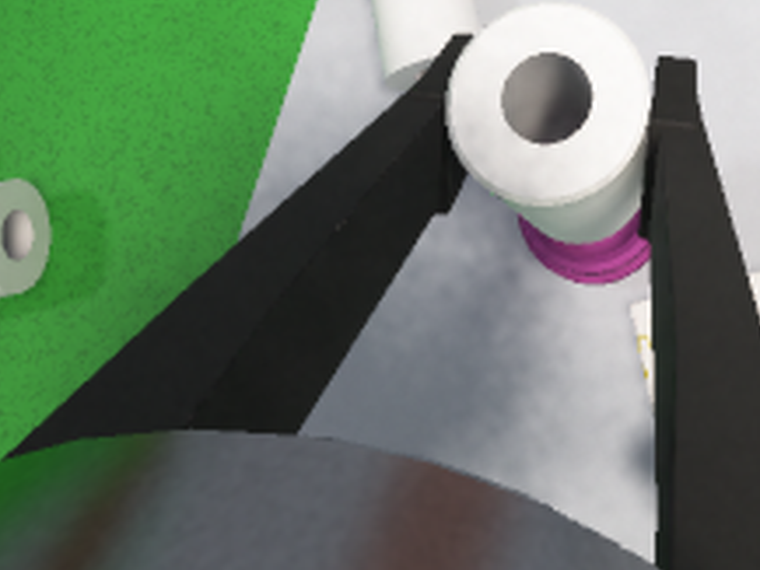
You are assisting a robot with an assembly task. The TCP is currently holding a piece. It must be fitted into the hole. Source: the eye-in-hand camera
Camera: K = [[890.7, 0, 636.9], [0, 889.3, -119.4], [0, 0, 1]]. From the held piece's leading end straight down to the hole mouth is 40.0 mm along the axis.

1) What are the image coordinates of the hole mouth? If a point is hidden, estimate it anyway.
(590, 193)
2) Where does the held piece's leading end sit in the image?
(581, 171)
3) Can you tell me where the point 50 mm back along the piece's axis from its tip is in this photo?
(563, 132)
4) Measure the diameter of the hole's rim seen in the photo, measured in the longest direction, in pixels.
123 px
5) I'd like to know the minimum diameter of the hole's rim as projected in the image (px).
115 px
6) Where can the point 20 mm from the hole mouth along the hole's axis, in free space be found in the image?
(586, 183)
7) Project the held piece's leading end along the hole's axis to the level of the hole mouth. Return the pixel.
(590, 192)
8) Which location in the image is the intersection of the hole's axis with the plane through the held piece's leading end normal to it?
(581, 171)
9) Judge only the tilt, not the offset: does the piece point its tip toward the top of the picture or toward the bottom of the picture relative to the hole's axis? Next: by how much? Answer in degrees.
0 degrees
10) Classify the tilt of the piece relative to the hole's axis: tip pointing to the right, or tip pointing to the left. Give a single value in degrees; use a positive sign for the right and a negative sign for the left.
0
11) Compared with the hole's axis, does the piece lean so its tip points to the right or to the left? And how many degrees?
0 degrees
